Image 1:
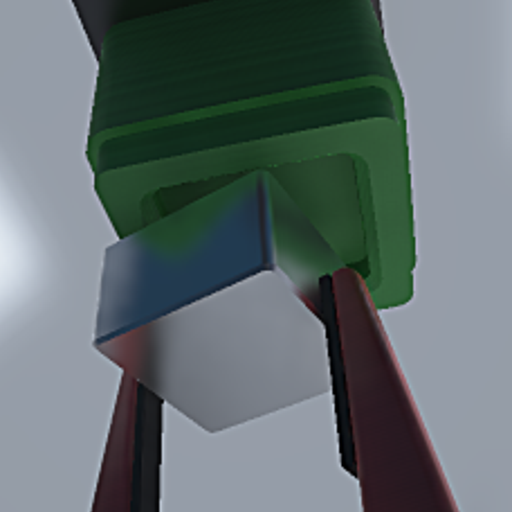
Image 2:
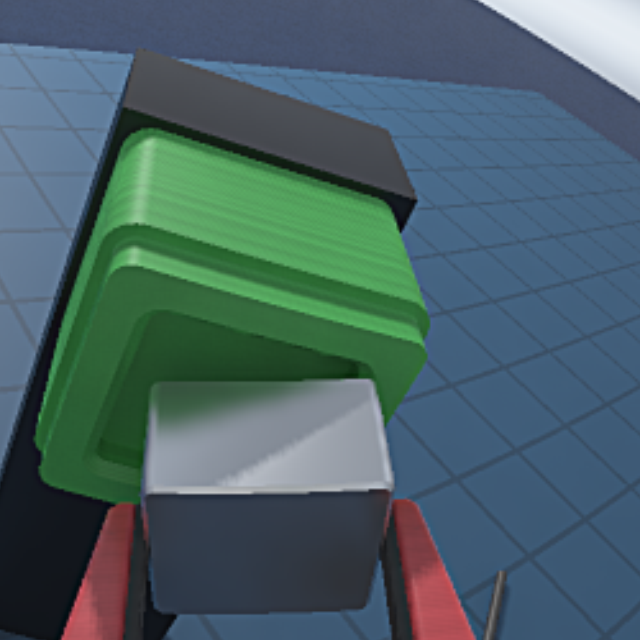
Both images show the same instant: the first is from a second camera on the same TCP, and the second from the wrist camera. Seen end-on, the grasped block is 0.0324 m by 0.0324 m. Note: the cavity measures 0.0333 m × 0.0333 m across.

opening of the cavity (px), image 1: (270, 246)
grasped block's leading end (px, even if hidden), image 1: (233, 265)
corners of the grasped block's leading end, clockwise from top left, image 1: (105, 248), (262, 167), (355, 280), (210, 341)
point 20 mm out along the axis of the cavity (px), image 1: (279, 343)
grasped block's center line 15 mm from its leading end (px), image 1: (235, 335)
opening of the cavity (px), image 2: (223, 424)
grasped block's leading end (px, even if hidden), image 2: (261, 451)
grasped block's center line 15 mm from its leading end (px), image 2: (264, 529)
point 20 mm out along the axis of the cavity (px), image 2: (224, 523)
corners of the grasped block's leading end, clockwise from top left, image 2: (154, 381), (372, 378), (352, 507), (165, 510)
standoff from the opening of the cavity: 3 mm
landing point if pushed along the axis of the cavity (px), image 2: (260, 437)
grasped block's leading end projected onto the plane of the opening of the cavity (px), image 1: (232, 250)
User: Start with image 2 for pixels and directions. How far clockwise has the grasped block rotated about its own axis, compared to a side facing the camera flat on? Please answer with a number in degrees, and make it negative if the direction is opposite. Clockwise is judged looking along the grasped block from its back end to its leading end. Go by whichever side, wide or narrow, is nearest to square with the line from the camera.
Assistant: 3
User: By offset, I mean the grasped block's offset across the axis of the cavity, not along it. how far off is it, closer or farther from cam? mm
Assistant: farther, 3 mm
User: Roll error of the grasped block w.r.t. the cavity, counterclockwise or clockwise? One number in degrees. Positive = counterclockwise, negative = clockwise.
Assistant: 20
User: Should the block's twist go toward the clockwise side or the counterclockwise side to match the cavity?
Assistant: clockwise
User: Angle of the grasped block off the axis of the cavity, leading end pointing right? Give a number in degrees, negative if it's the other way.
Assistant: 1
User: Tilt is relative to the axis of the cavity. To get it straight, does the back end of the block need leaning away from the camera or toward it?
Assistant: Toward the camera
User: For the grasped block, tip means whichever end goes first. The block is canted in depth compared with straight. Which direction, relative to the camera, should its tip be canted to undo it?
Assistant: Away from the camera
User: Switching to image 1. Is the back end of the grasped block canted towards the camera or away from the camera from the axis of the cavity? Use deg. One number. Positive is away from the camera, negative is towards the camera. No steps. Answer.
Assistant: -3
